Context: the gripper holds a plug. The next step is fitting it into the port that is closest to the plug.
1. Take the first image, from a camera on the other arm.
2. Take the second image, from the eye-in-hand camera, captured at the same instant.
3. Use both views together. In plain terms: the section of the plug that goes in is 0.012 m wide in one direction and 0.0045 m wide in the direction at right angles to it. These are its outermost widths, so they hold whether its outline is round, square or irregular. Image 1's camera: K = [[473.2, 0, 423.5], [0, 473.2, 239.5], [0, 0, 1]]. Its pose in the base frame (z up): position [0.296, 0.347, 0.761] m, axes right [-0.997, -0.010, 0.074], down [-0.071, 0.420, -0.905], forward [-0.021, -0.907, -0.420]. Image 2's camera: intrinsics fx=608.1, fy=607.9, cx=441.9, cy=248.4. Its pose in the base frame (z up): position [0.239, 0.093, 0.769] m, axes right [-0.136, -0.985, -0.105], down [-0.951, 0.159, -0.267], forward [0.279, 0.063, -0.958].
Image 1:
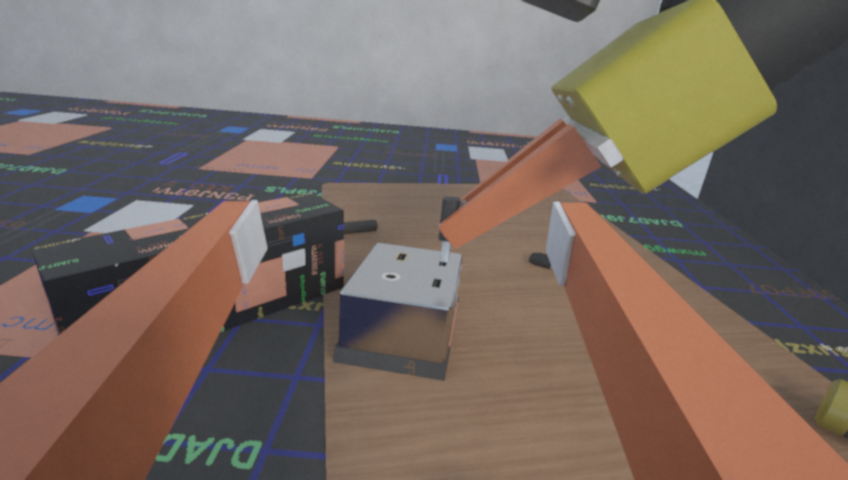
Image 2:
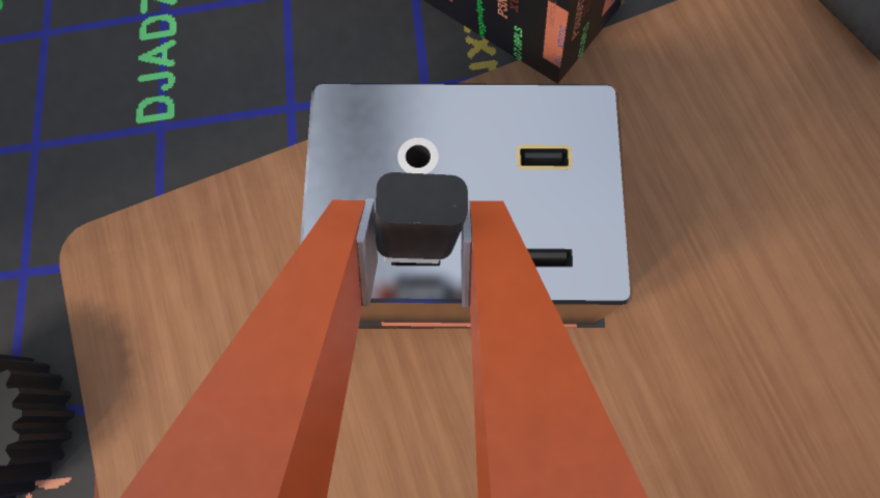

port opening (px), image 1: (436, 283)
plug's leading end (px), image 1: (445, 259)
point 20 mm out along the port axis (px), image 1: (440, 250)
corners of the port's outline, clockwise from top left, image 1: (434, 278), (442, 279), (439, 288), (431, 286)
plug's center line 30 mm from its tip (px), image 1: (450, 207)
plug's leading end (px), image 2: (411, 253)
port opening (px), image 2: (415, 256)
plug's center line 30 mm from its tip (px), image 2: (420, 208)
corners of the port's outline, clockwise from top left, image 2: (391, 247), (440, 247), (440, 266), (390, 265)
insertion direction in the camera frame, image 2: [0.01, 0.27, 0.96]
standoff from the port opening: 15 mm
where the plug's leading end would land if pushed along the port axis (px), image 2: (415, 269)
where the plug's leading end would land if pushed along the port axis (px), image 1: (442, 283)
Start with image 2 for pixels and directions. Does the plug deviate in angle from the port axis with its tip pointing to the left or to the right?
left
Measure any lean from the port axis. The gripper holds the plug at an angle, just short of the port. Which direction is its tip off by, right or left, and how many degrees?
Left, 6 degrees
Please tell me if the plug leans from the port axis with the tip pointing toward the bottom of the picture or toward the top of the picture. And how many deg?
0 degrees
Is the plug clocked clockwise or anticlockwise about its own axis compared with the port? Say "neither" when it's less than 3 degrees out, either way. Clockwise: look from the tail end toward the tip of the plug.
neither
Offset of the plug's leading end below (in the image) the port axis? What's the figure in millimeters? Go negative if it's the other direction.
+3
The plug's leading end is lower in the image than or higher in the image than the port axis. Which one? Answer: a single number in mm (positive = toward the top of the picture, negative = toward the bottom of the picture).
-3
